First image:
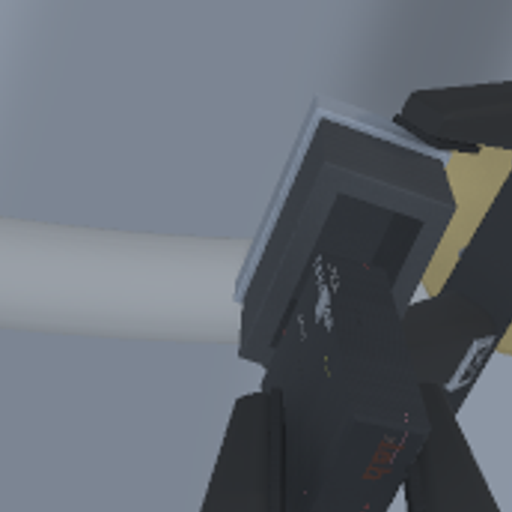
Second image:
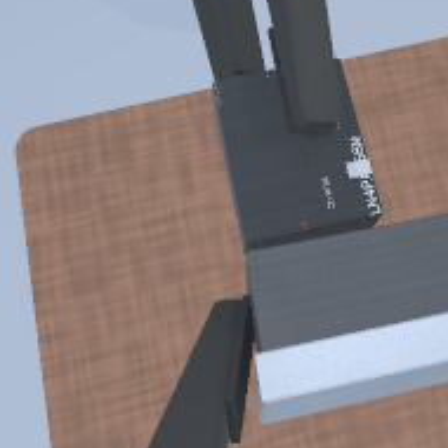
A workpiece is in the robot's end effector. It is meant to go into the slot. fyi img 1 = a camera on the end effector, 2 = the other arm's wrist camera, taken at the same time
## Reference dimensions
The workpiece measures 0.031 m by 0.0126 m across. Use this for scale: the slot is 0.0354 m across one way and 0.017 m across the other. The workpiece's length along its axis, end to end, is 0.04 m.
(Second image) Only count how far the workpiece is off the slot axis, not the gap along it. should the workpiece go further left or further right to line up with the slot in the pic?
further right
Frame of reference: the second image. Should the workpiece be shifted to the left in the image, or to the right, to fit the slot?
It should be shifted to the right.
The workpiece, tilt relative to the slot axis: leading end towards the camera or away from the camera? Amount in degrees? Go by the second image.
7° away
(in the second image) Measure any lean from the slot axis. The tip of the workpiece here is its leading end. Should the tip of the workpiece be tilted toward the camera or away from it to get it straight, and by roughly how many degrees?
Toward the camera, 7°
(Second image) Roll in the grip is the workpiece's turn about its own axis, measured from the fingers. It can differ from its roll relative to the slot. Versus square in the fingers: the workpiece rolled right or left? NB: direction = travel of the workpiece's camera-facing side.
Left
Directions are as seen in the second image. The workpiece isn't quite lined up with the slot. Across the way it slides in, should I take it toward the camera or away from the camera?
toward
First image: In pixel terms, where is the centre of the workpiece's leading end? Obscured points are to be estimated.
(321, 324)
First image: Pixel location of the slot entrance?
(345, 285)
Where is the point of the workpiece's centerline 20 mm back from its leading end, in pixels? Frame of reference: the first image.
(335, 404)
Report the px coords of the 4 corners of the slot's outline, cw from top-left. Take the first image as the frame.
(338, 191), (424, 221), (351, 373), (268, 346)
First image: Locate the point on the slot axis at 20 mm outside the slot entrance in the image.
(350, 352)
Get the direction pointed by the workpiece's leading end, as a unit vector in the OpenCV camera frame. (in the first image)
[-0.12, -0.42, 0.90]
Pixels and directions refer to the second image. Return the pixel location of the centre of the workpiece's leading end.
(313, 237)
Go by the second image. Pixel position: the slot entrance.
(346, 250)
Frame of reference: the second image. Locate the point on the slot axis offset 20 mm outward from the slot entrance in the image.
(327, 167)
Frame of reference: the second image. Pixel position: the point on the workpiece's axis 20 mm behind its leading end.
(293, 153)
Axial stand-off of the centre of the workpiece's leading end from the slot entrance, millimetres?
5 mm
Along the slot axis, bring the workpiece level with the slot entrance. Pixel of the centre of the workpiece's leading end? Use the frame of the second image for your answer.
(318, 259)
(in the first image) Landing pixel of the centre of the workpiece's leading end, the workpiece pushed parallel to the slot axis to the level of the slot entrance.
(320, 308)
